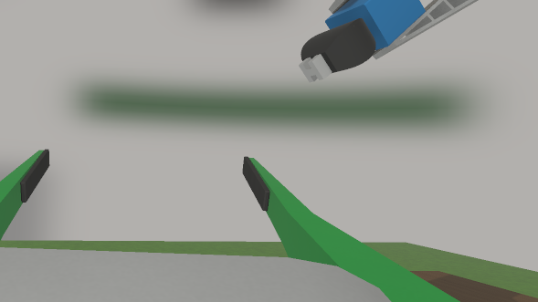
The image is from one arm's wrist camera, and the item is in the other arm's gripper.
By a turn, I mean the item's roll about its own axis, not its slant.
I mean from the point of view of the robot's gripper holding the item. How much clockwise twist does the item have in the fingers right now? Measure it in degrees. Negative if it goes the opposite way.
-16.1

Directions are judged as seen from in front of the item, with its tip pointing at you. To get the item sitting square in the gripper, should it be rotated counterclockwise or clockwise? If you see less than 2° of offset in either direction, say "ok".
counterclockwise
